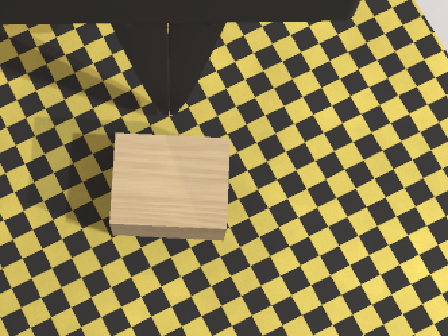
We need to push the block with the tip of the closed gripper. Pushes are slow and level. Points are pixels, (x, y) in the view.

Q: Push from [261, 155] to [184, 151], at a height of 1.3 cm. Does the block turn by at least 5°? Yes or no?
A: Yes
